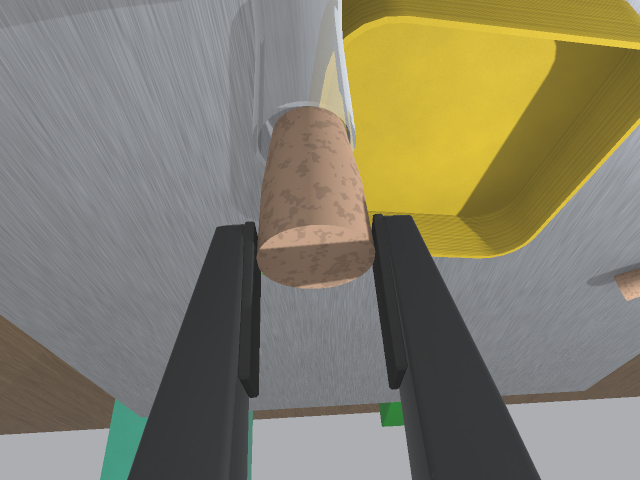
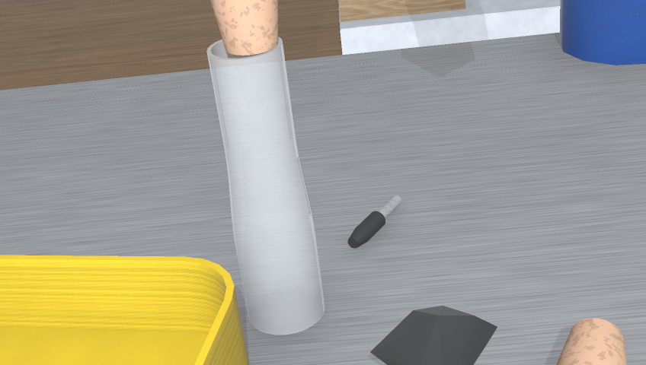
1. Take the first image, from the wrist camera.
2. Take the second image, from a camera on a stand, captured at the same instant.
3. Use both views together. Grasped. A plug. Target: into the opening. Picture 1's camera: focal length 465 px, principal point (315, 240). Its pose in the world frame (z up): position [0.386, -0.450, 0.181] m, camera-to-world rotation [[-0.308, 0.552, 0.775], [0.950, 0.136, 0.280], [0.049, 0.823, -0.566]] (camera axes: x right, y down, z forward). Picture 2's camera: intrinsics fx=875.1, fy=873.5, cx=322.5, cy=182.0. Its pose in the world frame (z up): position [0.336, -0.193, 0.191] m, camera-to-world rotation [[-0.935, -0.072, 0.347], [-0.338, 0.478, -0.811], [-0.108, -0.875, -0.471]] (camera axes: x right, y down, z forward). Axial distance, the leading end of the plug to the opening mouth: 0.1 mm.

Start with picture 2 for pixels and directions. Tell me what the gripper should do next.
Move the plug 2.3 mm left and 1.4 mm to the far side. Then guide it straight in.
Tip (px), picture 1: (308, 135)
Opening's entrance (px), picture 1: (304, 143)
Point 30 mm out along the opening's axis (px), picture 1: (309, 253)
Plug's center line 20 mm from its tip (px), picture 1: (312, 205)
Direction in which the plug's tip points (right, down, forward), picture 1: [-0.05, -0.82, 0.57]
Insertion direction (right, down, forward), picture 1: [-0.05, -0.82, 0.57]
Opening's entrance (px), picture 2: (244, 45)
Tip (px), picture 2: (252, 45)
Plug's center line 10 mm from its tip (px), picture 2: (247, 14)
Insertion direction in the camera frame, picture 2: [0.11, 0.88, 0.47]
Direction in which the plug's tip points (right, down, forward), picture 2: [0.11, 0.88, 0.47]
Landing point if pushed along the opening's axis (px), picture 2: (252, 46)
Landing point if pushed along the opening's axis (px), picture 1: (308, 135)

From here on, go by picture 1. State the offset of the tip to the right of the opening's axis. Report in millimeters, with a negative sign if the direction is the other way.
1.1

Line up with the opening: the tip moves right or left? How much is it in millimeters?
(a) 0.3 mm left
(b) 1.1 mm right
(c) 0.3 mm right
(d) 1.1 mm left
d
